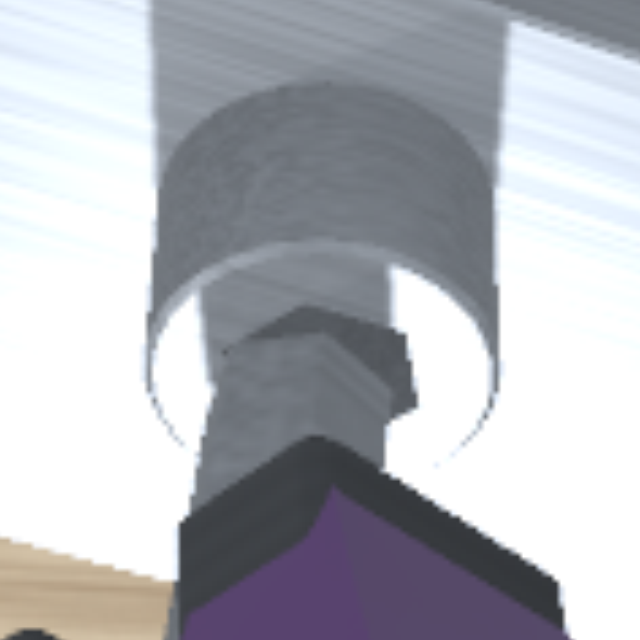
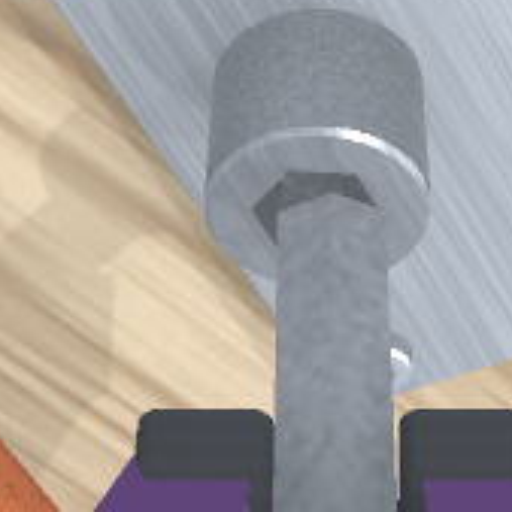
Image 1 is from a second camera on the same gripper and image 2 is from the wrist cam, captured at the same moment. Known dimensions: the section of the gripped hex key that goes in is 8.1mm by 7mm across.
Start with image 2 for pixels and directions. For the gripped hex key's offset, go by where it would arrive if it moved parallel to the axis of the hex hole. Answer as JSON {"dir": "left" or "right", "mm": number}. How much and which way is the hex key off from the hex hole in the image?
{"dir": "right", "mm": 0.9}

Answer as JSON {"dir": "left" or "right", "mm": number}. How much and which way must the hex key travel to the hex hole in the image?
{"dir": "left", "mm": 0.9}

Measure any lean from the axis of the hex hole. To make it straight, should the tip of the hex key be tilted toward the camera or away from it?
The tip should be tilted 6° away from the camera.

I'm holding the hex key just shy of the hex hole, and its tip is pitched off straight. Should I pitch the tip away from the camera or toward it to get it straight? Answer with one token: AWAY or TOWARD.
AWAY
